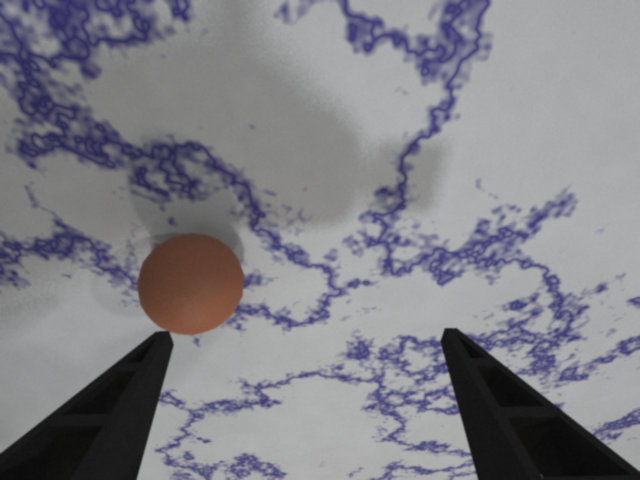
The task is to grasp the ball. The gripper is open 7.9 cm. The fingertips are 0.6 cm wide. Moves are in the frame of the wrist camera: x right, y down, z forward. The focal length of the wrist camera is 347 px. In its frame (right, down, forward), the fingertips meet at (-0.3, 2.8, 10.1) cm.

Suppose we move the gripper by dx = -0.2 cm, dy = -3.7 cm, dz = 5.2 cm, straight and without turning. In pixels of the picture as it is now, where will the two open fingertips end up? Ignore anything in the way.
(218, 219) and (397, 219)

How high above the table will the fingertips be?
0.4 cm

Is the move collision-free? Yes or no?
No

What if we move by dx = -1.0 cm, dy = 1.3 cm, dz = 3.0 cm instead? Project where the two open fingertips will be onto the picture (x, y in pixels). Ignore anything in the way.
(179, 350) and (388, 348)

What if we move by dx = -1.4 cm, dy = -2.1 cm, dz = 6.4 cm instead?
(199, 254) and (365, 254)

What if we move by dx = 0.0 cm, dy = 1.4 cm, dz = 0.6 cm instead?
(180, 377) and (437, 373)

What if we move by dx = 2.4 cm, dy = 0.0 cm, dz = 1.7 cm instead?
(264, 323) and (495, 321)

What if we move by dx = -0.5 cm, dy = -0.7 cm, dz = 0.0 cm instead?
(153, 312) and (424, 309)

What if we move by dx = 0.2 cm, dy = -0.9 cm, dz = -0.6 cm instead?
(168, 312) and (457, 309)

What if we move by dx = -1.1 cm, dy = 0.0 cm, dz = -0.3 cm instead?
(129, 340) and (408, 337)
